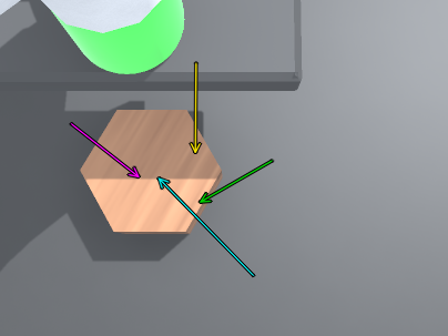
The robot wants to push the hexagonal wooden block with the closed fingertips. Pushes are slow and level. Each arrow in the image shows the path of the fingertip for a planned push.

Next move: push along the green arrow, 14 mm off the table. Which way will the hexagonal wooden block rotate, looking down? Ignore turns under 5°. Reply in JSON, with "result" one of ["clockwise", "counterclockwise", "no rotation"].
{"result": "clockwise"}
